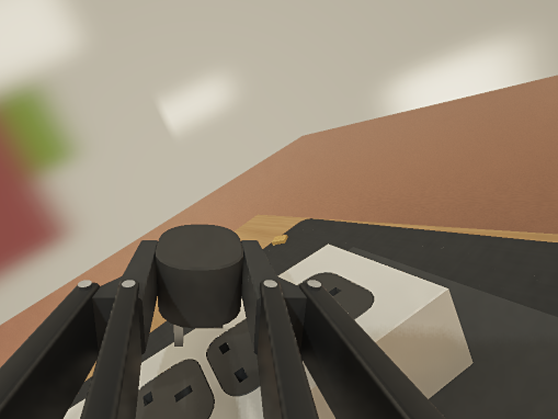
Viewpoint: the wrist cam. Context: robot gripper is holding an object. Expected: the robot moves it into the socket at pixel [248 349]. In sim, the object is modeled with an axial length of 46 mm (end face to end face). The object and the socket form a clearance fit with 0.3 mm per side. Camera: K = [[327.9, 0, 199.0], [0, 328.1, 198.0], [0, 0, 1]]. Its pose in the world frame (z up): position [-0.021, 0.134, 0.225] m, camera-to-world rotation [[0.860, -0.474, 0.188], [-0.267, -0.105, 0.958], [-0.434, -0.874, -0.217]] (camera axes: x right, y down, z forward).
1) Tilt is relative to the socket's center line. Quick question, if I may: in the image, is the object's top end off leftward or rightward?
It is off 23.9° rightward.
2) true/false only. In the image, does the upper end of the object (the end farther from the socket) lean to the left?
false
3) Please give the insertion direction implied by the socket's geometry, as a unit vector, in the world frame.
[0.00, 0.00, -1.00]
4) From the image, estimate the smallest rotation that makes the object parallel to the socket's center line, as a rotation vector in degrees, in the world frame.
[-11, -23, 0]
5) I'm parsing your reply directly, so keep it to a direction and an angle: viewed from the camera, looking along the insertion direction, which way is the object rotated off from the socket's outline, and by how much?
clockwise 18.1°
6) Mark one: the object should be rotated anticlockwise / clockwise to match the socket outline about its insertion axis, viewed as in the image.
anticlockwise
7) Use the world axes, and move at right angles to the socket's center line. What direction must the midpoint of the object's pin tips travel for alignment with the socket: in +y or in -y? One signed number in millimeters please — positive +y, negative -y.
-12
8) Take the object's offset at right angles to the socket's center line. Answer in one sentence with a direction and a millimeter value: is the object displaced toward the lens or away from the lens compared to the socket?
It is displaced 12 mm away from the lens.
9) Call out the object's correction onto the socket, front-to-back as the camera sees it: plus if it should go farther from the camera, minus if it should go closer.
-12 mm
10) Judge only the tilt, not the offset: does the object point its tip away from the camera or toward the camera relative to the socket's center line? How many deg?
away, 10.6°
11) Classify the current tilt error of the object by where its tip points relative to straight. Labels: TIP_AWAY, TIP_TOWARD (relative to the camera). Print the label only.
TIP_AWAY
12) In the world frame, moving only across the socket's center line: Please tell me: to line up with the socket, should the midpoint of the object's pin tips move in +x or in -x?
+x
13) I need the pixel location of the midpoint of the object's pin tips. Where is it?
(199, 326)
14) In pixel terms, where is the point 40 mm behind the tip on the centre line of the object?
(199, 254)
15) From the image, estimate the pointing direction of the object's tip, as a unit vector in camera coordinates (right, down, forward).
[0.00, 0.95, 0.30]
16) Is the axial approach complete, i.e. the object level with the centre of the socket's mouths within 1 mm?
no
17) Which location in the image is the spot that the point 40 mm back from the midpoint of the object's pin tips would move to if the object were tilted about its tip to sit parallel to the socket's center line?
(162, 259)
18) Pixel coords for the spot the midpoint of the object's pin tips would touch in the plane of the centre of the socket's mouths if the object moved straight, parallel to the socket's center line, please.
(214, 352)
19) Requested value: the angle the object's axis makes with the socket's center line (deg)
26.0°
